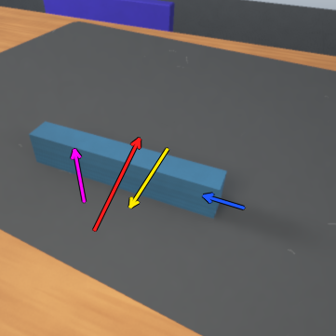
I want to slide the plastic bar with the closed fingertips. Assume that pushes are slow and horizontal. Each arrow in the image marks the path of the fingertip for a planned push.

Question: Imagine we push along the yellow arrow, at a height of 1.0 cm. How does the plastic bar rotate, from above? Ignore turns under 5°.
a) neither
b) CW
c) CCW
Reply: b
